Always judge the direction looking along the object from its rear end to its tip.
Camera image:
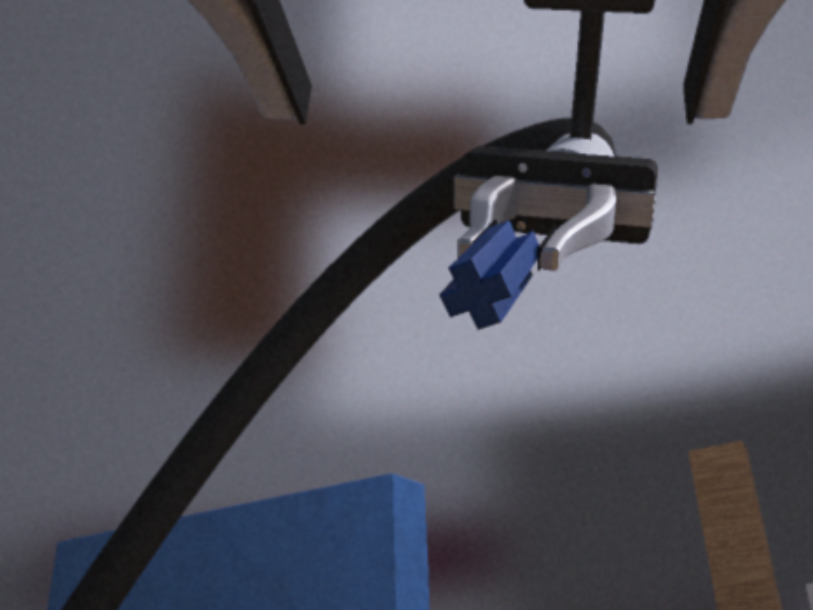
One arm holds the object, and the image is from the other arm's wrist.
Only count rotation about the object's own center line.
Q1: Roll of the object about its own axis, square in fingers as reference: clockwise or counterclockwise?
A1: clockwise
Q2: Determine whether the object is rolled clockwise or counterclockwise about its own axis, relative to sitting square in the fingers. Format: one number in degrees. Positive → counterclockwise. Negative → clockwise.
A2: -25.7
